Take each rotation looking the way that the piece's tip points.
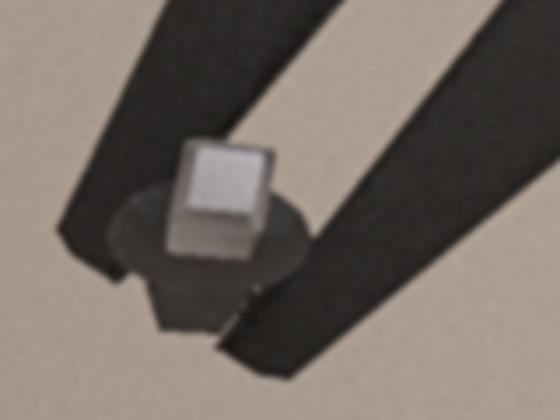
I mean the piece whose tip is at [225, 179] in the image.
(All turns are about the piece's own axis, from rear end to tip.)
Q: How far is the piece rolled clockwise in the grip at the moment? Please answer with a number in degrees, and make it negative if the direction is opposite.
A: 28
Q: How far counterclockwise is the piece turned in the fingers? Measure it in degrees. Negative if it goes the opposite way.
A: -28
